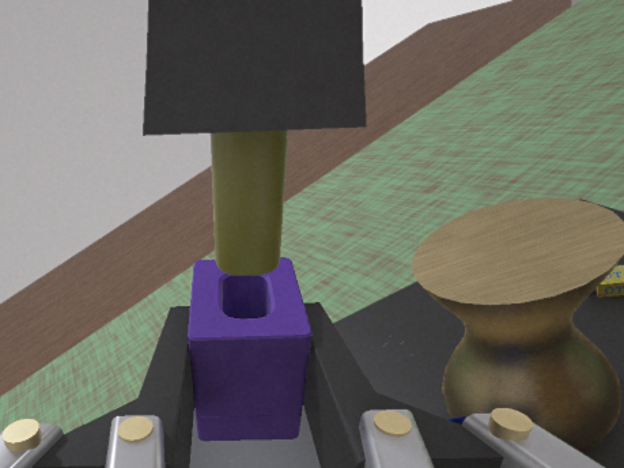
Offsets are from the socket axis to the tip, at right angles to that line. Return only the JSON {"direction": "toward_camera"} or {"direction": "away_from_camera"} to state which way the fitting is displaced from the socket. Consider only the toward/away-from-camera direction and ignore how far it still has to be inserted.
{"direction": "toward_camera"}
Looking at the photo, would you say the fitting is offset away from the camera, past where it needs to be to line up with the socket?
No
